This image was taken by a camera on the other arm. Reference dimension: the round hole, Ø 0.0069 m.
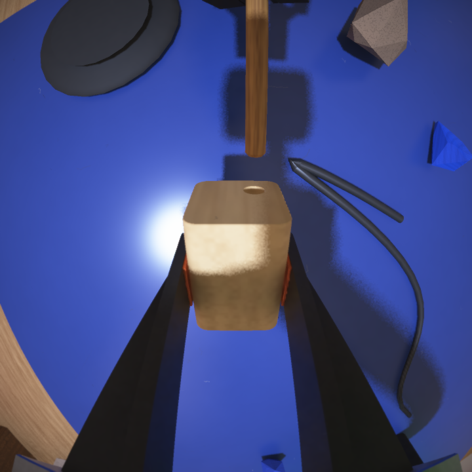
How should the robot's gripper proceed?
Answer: It's lined up and straight, so guide it straight in.
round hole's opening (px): (254, 190)
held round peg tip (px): (255, 155)
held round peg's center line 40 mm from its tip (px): (257, 28)
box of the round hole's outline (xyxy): [243, 186, 264, 194]
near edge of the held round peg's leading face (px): (255, 157)
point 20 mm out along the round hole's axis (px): (255, 129)
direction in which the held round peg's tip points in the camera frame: [0.00, 0.85, 0.53]
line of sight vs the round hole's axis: 68°
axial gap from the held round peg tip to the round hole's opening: 12 mm
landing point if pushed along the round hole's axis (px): (254, 190)
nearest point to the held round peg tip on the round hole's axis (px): (255, 155)
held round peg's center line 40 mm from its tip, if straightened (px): (257, 28)
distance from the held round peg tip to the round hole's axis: 0 mm
